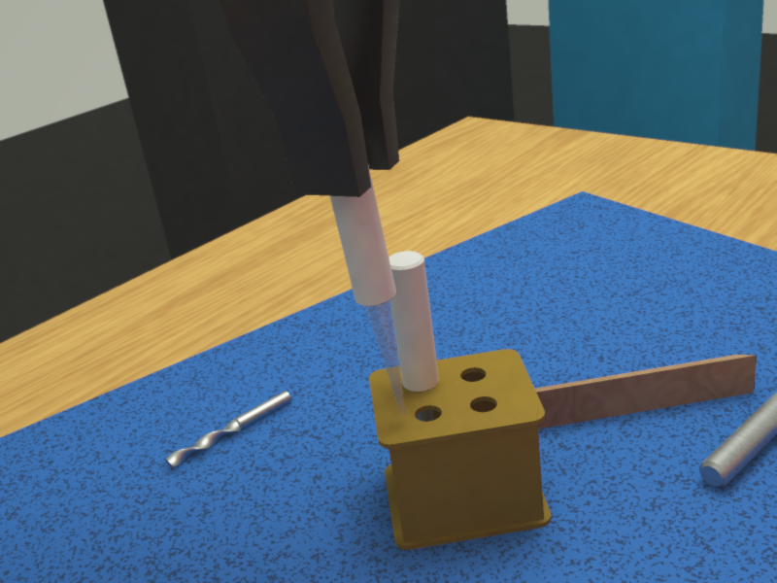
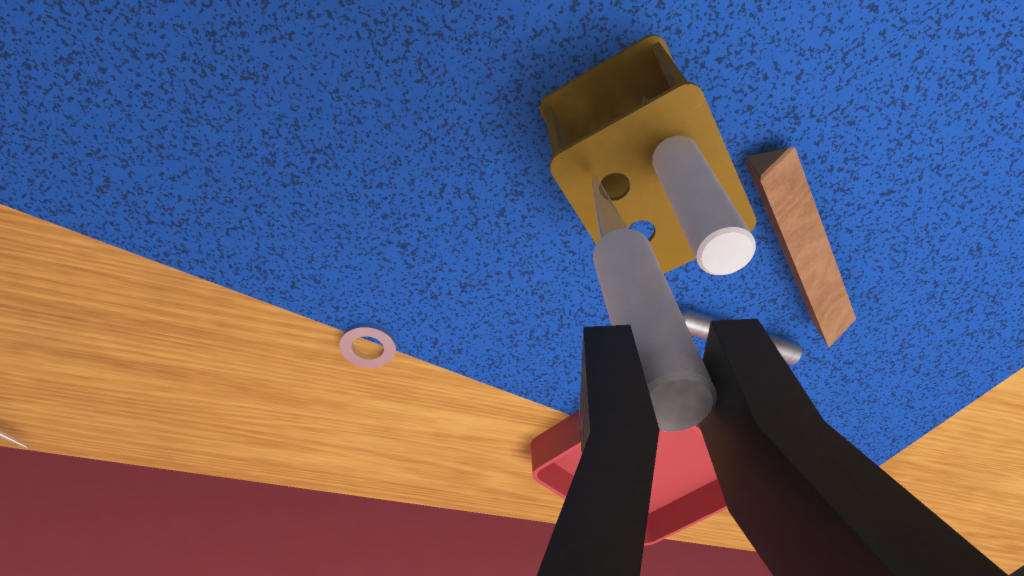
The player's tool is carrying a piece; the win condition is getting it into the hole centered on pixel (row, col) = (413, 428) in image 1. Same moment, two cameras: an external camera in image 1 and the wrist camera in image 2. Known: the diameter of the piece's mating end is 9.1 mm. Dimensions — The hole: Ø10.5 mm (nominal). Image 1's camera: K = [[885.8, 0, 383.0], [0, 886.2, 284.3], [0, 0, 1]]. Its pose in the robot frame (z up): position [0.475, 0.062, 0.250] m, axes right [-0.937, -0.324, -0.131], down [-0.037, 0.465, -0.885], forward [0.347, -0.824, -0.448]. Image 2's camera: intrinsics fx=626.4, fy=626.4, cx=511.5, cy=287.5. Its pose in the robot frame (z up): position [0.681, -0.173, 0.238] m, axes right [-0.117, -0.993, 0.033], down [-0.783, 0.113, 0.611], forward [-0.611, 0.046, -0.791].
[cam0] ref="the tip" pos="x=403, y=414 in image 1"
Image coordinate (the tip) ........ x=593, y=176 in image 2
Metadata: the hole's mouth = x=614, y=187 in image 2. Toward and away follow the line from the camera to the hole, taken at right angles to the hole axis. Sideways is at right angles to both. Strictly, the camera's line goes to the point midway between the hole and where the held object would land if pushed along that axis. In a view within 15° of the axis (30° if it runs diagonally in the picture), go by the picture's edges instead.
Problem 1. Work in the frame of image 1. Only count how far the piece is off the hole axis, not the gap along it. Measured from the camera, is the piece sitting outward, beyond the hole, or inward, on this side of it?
Inward

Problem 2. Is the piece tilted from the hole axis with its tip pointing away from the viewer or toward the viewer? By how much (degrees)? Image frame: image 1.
2° toward

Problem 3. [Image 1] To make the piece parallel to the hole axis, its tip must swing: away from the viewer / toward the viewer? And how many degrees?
2° away

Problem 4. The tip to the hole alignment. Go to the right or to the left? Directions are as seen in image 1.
right

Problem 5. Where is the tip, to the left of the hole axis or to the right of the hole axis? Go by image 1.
left

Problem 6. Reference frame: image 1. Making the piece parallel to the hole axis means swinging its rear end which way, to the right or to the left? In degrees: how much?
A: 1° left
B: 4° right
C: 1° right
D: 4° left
B

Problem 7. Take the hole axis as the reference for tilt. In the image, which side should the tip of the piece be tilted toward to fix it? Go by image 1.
Left

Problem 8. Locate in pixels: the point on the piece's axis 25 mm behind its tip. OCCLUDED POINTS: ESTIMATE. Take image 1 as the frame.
x=390, y=357

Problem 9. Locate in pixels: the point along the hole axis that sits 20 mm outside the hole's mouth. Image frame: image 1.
x=422, y=369

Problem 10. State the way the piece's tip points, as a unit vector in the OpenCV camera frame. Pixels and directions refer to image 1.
[0.20, 0.89, 0.41]

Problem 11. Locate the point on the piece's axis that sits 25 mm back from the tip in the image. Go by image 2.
x=605, y=210

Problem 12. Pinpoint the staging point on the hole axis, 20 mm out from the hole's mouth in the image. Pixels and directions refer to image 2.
x=625, y=218

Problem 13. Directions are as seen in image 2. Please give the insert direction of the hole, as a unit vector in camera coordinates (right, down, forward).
[-0.03, -0.61, 0.79]

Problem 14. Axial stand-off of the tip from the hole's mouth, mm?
4.2 mm

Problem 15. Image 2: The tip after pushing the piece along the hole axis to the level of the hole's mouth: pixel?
x=591, y=170

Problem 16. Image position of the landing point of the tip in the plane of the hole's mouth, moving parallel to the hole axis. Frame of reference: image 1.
x=404, y=423
